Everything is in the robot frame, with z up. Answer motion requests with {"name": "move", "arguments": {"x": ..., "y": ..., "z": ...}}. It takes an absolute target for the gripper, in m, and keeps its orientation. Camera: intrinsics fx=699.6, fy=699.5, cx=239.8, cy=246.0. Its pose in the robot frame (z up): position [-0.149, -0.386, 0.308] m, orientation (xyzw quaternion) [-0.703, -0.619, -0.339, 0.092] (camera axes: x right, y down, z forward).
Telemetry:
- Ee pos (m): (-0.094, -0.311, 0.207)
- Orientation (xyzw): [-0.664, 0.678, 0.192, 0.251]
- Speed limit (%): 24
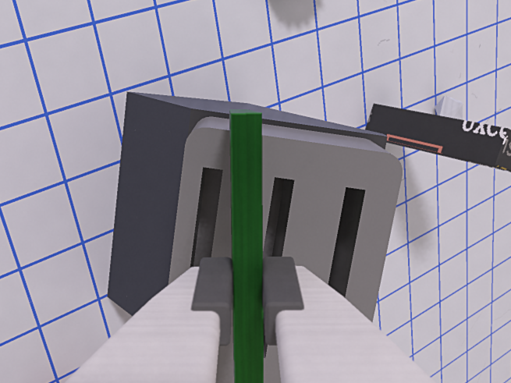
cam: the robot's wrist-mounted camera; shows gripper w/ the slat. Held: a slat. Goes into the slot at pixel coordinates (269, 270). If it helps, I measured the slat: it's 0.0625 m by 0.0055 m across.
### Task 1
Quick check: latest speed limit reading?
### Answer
24%
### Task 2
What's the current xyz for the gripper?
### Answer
(-0.094, -0.311, 0.207)
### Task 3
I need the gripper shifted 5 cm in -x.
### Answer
{"name": "move", "arguments": {"x": -0.144, "y": -0.311, "z": 0.207}}
